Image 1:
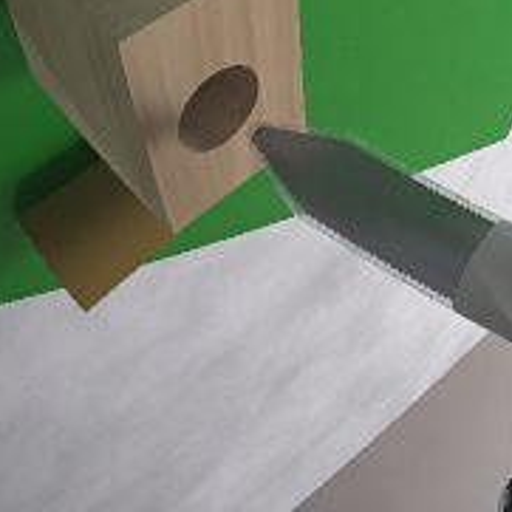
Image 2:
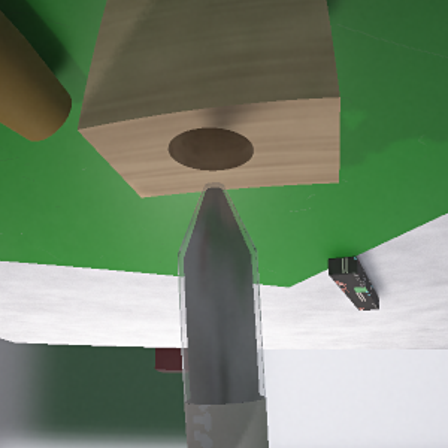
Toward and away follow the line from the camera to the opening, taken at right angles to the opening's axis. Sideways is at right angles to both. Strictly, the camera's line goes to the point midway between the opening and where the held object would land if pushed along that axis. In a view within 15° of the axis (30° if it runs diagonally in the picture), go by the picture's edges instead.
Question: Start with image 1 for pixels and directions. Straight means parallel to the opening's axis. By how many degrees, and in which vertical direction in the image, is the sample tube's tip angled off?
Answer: 7° down
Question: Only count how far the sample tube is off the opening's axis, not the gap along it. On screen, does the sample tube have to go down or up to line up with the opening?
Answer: Down
